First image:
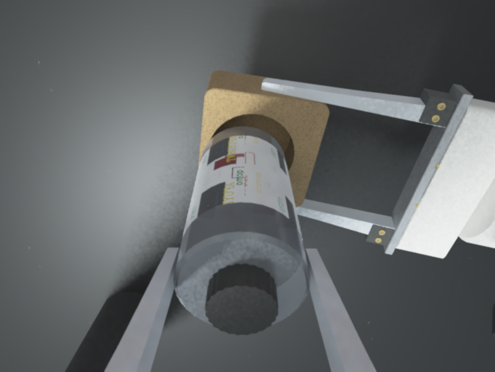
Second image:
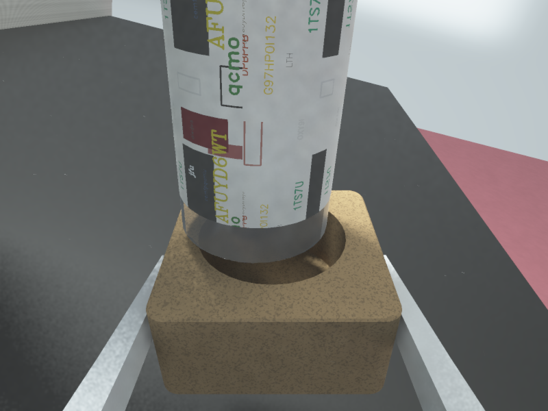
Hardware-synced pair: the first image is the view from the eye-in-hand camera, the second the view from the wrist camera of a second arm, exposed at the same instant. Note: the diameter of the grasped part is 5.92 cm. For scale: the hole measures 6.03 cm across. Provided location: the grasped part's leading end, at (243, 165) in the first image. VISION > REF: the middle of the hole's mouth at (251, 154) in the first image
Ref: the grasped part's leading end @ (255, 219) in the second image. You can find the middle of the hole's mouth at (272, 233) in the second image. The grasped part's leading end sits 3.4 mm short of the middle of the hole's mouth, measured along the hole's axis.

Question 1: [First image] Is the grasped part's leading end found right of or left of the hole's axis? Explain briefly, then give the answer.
Leading end at (243, 165), hole at (251, 154)
Gap along the axis ≈ 3.4 mm
Pushed straight in, it lands at (243, 162)
Its miss has a component of 8.1 px left
Scale that way ≈ 1.43 px/mm
Offset = 8.1 / 1.43 = 5.7 mm
=> Left
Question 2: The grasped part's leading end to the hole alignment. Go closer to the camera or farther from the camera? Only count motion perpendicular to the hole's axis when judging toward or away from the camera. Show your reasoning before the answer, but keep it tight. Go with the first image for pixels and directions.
The first image: leading end at (243, 165), hole at (251, 154)
The second image: leading end at (255, 219), hole at (272, 233)
Let g be the gap along the axis, d the offset away from the first image's camera, and s the offset to the right in the first image
s ≈ -5.7 mm
In the first image it looks 7.1 mm out along the axis: 0.48 g + 0.88 d + 0.02 s = 7.1
In the second image it looks 5.6 mm out along the axis: 0.8 g - 0.09 d - 0.59 s = 5.6
Solving: g = 3.5 mm, d = 6.3 mm
=> Closer
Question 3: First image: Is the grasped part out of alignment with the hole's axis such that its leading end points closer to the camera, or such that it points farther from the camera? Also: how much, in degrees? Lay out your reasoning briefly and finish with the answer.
Leading end at (243, 165)
50 mm back along its center line: (242, 205)
If it were straight, that would be at (242, 208)
The difference has a component of 2.9 px closer to the camera
At about 1.38 px/mm, that's 2.9 / 1.38 = 2.1 mm
Its rear end leans asin(2.1 / 50) = 2° that way, so its leading end points farther from the camera
=> 2 deg farther
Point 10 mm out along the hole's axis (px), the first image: (251, 161)
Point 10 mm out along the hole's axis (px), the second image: (272, 212)
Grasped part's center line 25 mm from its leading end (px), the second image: (256, 166)
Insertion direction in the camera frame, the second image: [0.00, 0.84, 0.54]
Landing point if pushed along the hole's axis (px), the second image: (255, 226)
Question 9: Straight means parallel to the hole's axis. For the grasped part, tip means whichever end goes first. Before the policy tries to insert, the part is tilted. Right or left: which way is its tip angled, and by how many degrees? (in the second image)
Left, 2 degrees
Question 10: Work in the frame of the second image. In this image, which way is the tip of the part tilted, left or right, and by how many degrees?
Left, 2 degrees
